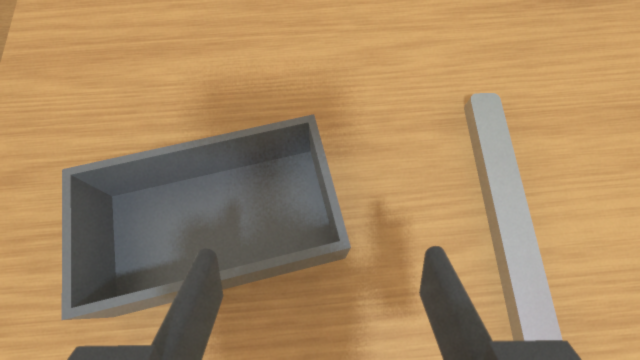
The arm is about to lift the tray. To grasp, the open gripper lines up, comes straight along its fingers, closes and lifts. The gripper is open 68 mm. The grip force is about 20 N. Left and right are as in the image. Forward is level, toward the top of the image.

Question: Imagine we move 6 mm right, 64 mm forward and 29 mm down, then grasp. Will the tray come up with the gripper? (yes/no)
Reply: no

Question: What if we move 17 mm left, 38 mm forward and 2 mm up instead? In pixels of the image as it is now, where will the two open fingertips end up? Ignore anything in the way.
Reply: [185, 168] and [367, 166]

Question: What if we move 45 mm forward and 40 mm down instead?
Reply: [251, 185] and [389, 183]
